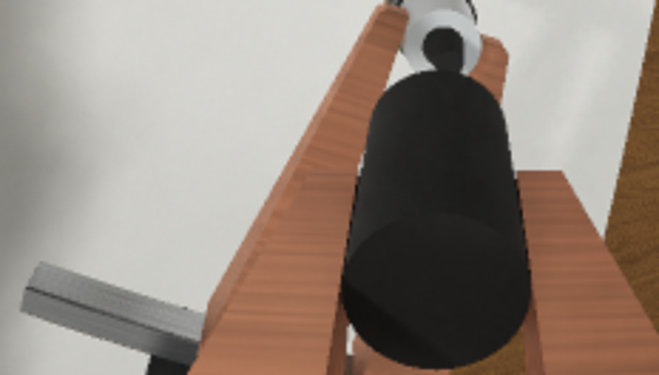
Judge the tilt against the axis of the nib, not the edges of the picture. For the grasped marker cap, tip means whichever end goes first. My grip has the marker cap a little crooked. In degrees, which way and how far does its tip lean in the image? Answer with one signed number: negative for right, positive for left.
-7°
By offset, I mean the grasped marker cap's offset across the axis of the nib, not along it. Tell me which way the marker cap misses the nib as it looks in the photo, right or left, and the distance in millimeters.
Left, 5 millimeters
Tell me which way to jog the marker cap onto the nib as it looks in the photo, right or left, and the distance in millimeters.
Right, 5 millimeters
